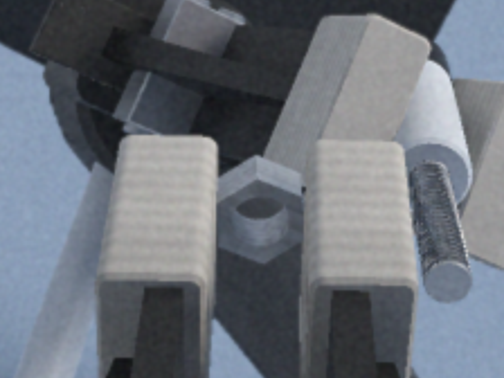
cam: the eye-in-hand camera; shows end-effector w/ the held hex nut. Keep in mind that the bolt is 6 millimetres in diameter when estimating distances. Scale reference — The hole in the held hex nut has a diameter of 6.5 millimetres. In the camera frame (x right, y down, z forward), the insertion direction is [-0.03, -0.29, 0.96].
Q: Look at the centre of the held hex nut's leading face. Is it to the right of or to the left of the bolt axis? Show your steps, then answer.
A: Leading end at (258, 195), bolt at (448, 283)
Gap along the axis ≈ 1.5 mm
Pushed straight on, it lands at (259, 188)
Its miss has a component of 181.3 px left
Scale that way ≈ 8.55 px/mm
Offset = 181.3 / 8.55 = 21.2 mm
=> Left
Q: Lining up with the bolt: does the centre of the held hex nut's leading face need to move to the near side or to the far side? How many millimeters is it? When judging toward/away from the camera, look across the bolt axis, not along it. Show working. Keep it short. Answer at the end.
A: Leading end at (258, 195), bolt at (448, 283)
Gap along the axis ≈ 1.5 mm
Pushed straight on, it lands at (259, 188)
Its miss has a component of 108.9 px to the near side
Scale that way ≈ 7.44 px/mm
Offset = 108.9 / 7.44 = 14.6 mm
=> Far side, 14.6 mm
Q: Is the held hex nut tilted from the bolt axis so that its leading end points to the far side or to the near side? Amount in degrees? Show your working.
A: Leading end at (258, 195)
10 mm back along its center line: (261, 248)
If it were straight, that would be at (256, 246)
The difference has a component of 3.3 px to the far side
At about 8.11 px/mm, that's 3.3 / 8.11 = 0.4 mm
Its tail end leans asin(0.4 / 10) = 2° that way, so its leading end points to the near side
=> Near side, 2°
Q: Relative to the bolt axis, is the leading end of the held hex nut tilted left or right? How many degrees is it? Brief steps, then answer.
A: Leading end at (258, 195)
10 mm back along its center line: (261, 248)
If it were straight, that would be at (256, 246)
The difference has a component of 4.8 px right
At about 9.32 px/mm, that's 4.8 / 9.32 = 0.5 mm
Its tail end leans asin(0.5 / 10) = 3° that way, so its leading end points left
=> Left, 3°
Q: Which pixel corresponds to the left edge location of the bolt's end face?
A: (423, 285)
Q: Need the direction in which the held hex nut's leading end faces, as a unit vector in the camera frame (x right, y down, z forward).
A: [-0.08, -0.33, 0.94]
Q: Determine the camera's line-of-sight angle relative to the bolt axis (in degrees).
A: 36°
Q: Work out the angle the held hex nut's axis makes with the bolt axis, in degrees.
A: 4°
